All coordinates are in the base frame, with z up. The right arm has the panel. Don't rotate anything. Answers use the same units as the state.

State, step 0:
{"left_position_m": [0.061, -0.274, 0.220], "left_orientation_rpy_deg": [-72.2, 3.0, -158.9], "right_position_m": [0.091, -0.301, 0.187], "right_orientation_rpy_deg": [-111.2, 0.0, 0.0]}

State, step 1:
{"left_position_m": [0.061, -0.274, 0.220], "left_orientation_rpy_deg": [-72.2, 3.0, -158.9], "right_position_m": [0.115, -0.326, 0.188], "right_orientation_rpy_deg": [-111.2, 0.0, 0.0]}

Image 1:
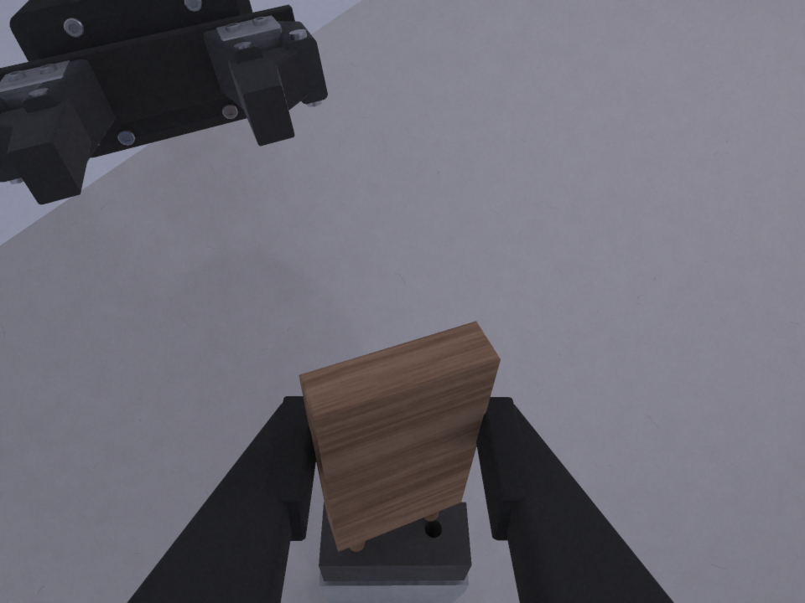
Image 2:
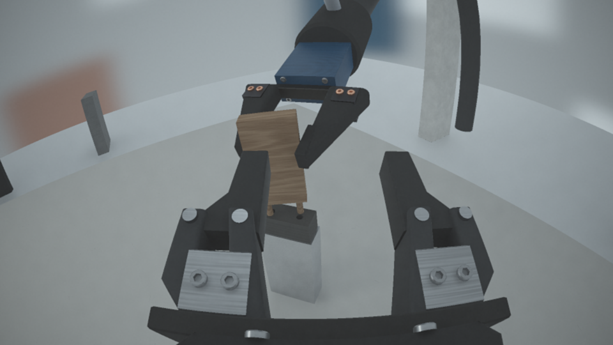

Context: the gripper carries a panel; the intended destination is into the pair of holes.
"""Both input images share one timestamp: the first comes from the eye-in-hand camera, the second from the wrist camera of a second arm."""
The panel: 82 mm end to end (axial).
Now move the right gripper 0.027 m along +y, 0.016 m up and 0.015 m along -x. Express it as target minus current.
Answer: [-0.015, 0.027, 0.016]
